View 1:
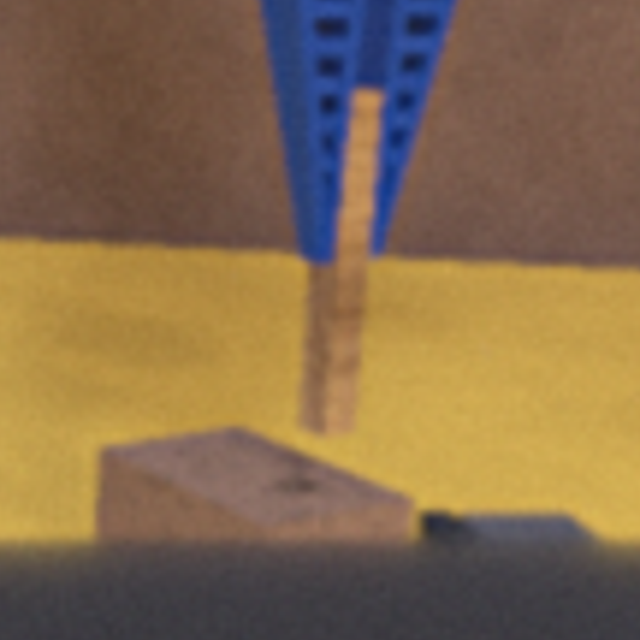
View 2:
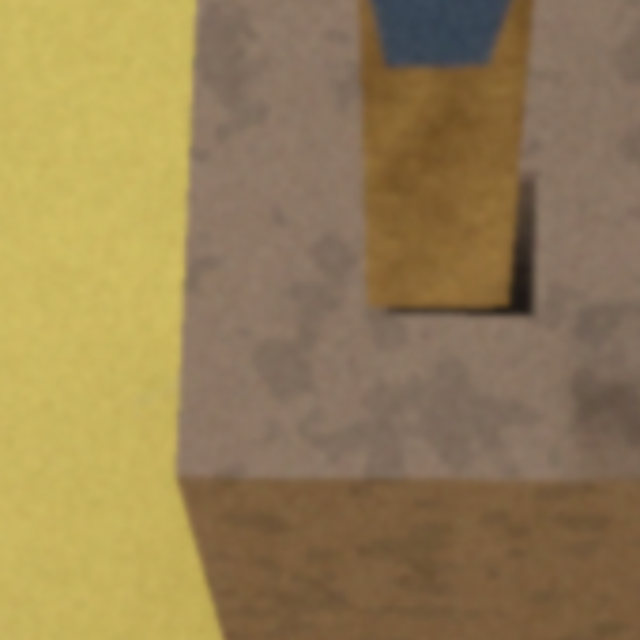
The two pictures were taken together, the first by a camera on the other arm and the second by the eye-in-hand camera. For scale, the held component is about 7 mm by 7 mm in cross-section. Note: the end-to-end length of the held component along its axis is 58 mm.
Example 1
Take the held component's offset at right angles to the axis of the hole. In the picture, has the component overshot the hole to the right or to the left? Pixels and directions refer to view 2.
It has overshot to the left.
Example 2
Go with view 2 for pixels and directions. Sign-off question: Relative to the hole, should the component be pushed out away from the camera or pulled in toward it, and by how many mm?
Out away from the camera, 4.5 mm
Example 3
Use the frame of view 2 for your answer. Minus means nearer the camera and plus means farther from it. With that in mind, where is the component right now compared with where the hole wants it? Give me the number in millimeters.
-4.5 mm
